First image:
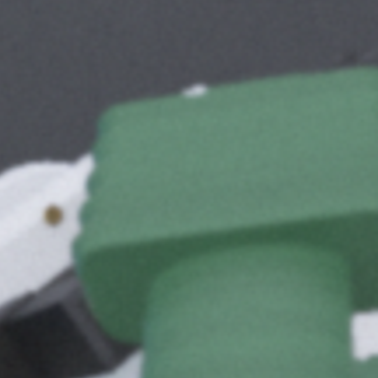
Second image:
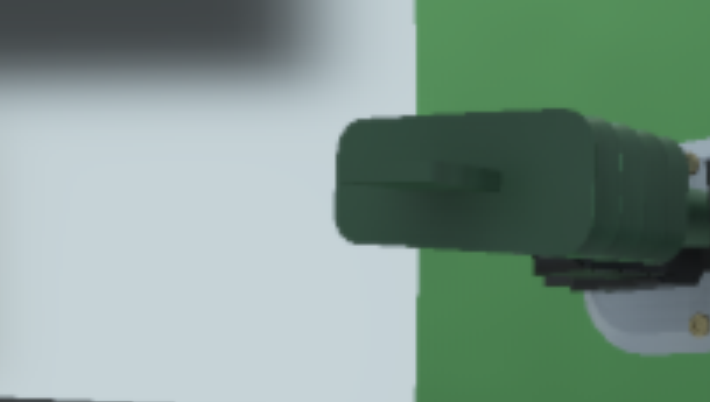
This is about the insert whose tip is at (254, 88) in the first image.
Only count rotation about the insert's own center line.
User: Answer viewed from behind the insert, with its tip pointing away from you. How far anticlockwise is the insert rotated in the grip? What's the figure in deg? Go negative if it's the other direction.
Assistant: +9
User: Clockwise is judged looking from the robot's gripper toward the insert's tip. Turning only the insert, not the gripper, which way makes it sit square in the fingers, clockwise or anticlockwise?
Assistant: Clockwise
